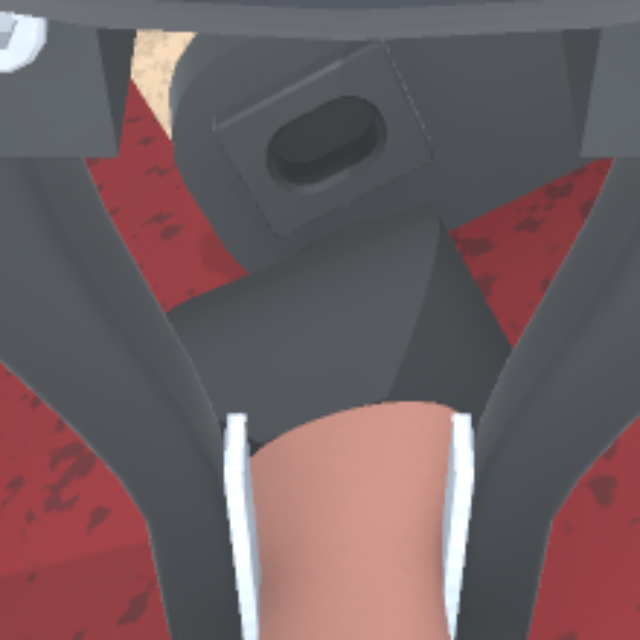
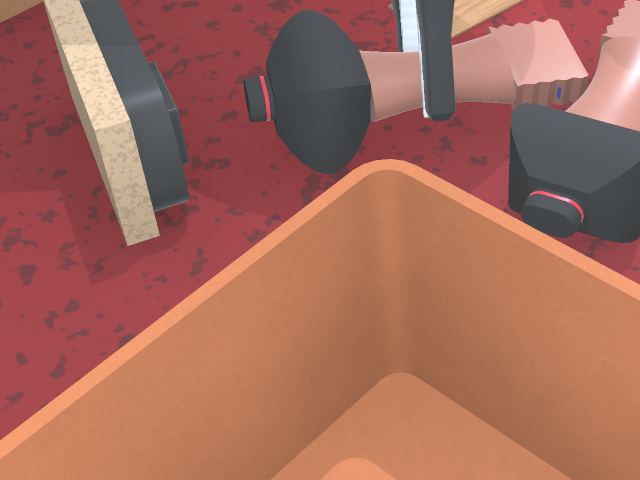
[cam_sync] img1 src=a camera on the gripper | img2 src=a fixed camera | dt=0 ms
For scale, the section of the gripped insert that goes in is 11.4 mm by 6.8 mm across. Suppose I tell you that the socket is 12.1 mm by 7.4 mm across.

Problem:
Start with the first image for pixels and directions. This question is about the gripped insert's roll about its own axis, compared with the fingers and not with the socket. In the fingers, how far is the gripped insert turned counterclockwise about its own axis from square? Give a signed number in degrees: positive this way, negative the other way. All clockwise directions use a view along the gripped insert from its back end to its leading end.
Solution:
+27

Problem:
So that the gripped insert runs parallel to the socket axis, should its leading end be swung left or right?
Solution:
Left

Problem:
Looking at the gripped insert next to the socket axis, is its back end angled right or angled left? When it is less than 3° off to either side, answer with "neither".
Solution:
Left

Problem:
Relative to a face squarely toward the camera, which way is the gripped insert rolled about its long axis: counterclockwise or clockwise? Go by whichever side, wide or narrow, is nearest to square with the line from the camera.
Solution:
Counterclockwise

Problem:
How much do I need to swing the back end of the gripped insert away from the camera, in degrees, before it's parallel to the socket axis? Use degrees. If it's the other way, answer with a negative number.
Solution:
-6

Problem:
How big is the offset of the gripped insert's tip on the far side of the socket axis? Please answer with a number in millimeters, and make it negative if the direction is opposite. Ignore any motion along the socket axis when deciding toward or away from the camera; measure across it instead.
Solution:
+3

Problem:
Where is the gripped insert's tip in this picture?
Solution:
(349, 254)

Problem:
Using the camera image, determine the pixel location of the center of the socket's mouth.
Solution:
(326, 146)

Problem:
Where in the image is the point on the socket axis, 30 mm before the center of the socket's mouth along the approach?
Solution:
(365, 313)

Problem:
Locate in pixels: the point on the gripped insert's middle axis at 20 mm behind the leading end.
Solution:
(349, 403)

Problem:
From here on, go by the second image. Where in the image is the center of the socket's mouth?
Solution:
(172, 111)

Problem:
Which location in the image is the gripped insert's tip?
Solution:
(247, 100)

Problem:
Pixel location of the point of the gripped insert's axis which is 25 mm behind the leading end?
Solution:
(359, 86)

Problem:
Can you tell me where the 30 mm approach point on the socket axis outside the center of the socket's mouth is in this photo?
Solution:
(302, 72)

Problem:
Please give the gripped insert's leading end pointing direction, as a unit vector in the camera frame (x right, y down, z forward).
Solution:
[-0.98, 0.14, -0.12]

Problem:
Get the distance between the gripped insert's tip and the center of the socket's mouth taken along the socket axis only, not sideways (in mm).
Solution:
16

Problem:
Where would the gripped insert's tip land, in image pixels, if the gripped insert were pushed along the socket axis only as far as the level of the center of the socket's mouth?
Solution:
(175, 122)

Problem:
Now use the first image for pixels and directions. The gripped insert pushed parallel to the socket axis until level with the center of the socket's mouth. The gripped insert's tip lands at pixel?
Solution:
(328, 168)

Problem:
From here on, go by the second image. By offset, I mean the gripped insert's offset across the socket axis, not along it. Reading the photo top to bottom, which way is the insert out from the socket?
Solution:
Toward the bottom

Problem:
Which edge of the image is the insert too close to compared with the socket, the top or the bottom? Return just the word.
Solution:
bottom

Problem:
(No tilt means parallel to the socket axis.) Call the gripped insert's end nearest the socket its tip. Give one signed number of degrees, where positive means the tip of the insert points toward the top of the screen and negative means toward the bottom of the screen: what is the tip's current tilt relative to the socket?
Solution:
9

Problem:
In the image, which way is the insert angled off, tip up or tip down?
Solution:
Tip up
